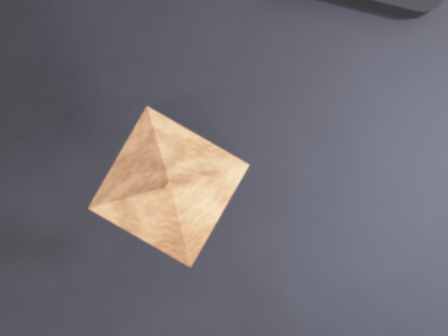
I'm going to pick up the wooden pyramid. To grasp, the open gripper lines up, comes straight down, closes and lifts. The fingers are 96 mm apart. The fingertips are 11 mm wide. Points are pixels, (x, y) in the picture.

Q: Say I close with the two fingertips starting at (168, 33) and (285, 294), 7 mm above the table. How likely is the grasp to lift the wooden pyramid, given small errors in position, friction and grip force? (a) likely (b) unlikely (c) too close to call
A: b
